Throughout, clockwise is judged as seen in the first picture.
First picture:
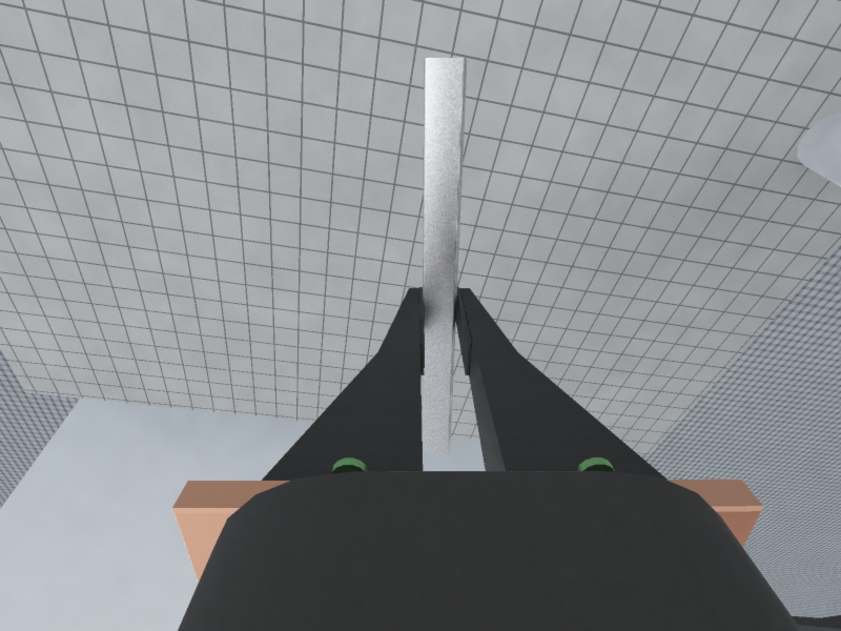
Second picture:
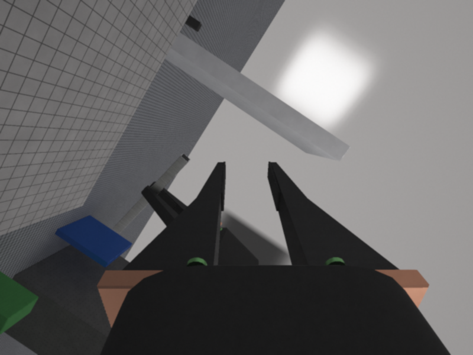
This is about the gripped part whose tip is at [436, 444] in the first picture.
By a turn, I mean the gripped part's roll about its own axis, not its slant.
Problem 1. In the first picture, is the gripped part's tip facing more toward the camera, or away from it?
away
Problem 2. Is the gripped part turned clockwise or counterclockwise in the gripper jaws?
clockwise
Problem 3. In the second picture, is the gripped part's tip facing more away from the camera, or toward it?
toward
